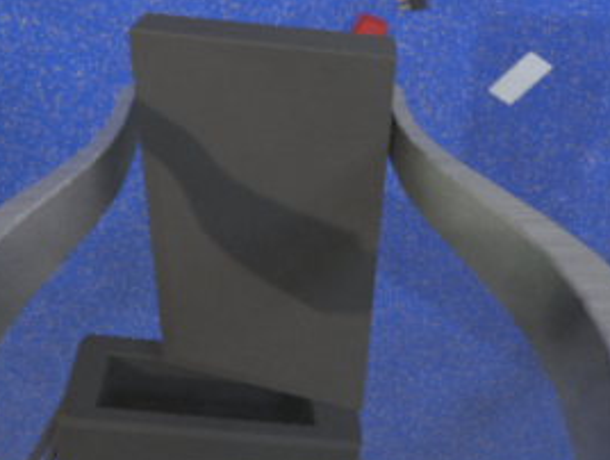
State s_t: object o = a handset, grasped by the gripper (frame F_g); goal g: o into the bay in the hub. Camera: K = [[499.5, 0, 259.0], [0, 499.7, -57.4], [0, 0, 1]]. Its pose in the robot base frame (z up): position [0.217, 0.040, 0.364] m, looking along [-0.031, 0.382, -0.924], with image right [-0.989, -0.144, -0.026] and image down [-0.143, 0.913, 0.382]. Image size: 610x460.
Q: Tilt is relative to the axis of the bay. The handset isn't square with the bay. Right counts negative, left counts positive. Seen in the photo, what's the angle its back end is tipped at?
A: 9°

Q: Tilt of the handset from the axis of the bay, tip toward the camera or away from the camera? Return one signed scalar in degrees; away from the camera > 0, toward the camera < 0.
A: 2

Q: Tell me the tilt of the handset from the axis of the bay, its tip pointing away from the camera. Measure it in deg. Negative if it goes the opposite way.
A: 2

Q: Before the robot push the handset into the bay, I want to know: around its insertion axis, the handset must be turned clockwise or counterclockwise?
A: Counterclockwise

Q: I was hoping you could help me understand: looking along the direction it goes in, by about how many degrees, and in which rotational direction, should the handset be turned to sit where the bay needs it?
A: 12° counterclockwise

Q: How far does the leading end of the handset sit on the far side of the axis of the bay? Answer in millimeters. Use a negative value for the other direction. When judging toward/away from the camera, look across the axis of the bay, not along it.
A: 4.7

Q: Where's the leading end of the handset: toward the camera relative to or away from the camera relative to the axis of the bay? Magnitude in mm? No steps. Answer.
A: 4.7 mm away

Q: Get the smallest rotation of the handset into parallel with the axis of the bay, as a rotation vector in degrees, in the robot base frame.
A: [0, 0, -9]

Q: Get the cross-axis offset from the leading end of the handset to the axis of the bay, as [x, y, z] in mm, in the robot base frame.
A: [17.2, -0.1, 1.9]

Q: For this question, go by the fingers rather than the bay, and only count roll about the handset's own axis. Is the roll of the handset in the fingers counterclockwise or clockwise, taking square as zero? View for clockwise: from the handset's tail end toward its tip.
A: clockwise

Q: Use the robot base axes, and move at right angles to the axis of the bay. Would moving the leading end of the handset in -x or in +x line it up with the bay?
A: +x

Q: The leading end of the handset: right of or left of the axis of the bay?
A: right

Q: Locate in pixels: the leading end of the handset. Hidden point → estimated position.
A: (262,369)

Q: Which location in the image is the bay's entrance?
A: (209,388)

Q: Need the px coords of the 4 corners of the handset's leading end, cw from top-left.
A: (175,333), (361,376), (361,410), (165,362)

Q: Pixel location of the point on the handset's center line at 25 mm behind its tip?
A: (261,319)

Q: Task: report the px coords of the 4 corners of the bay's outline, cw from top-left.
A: (109,353), (310,372), (315,424), (96,406)

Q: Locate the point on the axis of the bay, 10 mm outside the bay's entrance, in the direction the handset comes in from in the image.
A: (212,369)

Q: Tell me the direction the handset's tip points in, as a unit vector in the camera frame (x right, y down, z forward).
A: [0.01, 0.94, 0.34]

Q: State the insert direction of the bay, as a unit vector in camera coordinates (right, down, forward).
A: [-0.14, 0.93, 0.33]

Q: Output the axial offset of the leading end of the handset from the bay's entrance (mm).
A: 9.9

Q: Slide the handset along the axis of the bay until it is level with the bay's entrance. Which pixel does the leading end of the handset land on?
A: (258,387)

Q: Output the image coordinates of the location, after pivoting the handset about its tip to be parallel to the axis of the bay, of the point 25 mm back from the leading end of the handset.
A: (273,320)
